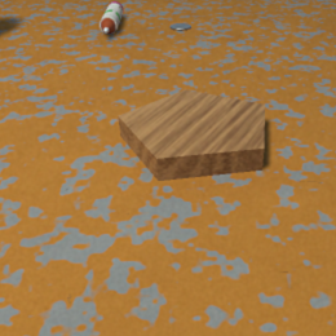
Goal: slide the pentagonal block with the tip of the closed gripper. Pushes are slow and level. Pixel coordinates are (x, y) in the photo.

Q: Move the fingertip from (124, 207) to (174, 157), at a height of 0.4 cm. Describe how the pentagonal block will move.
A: It slides along with almost no turn.
